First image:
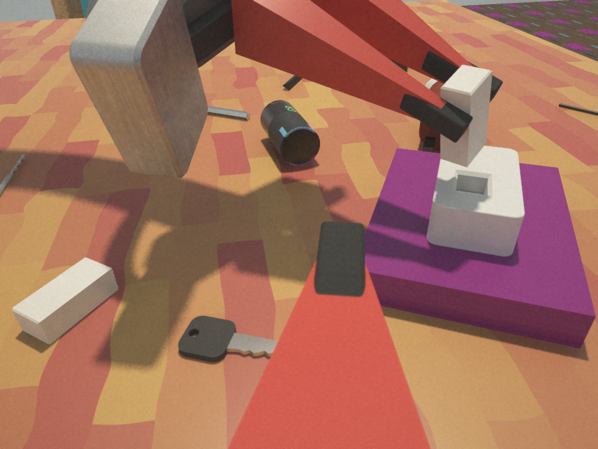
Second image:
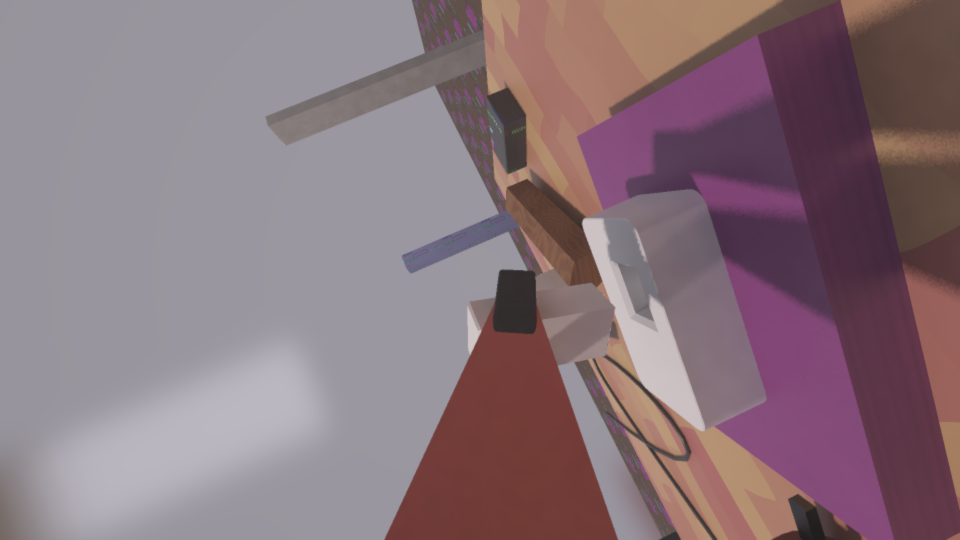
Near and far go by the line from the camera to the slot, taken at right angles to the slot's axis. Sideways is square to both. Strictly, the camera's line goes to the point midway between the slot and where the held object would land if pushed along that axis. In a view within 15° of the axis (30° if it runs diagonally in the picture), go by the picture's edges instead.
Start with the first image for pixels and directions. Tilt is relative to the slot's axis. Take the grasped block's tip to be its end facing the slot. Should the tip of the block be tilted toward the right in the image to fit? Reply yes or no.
no
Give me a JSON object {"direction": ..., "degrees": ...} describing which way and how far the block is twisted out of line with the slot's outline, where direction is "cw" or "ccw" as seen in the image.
{"direction": "cw", "degrees": 24}
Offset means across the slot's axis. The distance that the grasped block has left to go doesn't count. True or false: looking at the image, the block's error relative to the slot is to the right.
False
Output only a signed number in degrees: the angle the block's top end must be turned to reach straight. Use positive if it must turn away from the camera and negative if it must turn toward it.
17
